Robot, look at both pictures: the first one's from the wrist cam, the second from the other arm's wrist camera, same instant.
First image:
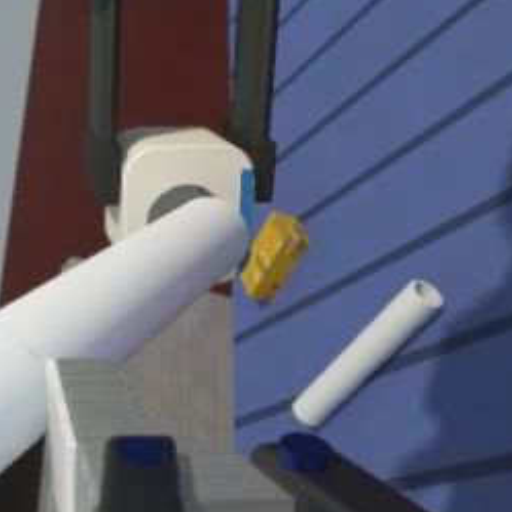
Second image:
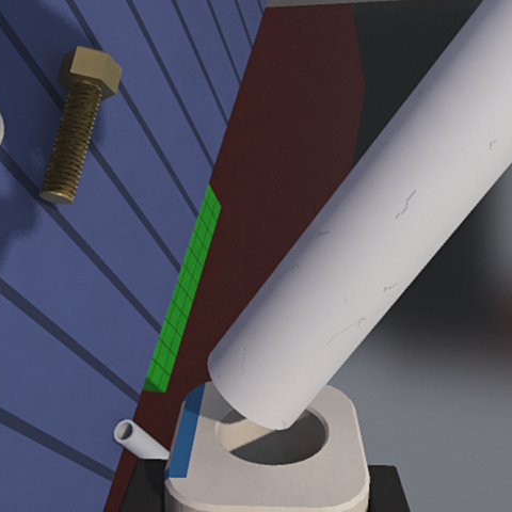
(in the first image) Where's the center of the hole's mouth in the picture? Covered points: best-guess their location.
(186, 222)
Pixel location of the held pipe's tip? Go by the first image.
(209, 235)
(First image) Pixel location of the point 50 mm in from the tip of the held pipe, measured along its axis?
(118, 299)
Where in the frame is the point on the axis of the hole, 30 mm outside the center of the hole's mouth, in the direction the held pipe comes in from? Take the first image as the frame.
(228, 267)
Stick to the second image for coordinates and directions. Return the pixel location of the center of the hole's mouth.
(272, 428)
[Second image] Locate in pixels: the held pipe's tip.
(252, 386)
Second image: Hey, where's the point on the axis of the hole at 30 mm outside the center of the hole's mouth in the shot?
(281, 244)
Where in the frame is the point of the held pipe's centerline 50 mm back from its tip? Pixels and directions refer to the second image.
(461, 127)
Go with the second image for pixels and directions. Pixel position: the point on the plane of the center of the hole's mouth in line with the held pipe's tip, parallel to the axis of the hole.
(250, 423)
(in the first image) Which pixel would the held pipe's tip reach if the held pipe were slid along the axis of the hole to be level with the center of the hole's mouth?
(201, 226)
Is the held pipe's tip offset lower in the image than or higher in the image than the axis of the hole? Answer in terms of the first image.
lower
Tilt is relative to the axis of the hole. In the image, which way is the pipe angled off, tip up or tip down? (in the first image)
Tip down
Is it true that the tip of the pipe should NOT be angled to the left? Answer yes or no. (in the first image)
no
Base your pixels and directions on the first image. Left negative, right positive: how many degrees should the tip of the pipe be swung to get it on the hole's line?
-33.1°
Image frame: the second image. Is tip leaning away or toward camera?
away
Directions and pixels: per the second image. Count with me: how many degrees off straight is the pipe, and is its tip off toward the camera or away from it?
2.8 degrees, away from the camera.
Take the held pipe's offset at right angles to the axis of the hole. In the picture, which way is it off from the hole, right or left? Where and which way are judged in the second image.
left
